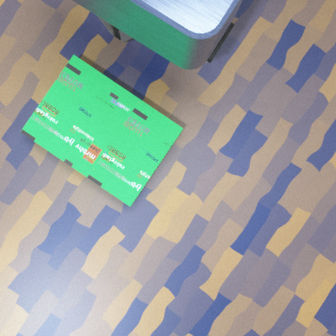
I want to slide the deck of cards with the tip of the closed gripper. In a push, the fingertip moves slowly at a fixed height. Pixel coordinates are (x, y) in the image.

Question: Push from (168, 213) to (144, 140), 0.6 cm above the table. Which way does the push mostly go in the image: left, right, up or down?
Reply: up

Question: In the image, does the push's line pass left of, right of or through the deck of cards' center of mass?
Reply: Right of it

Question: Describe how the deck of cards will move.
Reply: It slides, and turns counterclockwise by about 15° (seen from above).
